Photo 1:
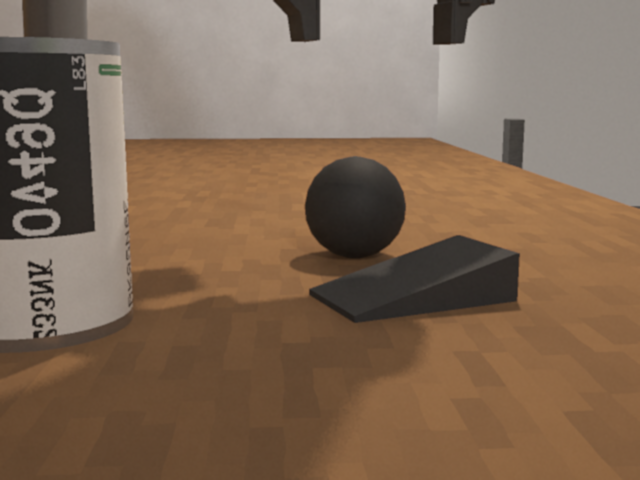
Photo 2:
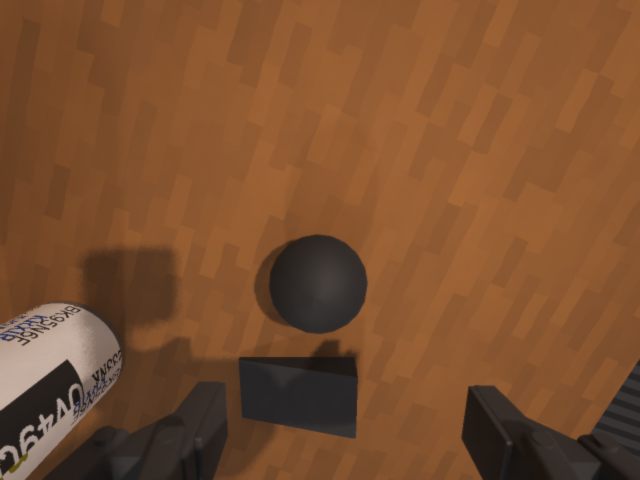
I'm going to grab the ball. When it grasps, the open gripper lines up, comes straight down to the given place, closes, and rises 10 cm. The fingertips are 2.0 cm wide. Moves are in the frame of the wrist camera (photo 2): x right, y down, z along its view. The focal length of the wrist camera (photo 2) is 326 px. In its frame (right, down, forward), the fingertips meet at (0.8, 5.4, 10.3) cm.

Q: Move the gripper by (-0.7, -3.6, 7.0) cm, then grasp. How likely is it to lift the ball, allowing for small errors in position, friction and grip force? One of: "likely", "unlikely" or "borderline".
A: borderline

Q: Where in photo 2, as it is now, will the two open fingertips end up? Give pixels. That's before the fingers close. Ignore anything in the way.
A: (251, 271) and (392, 274)
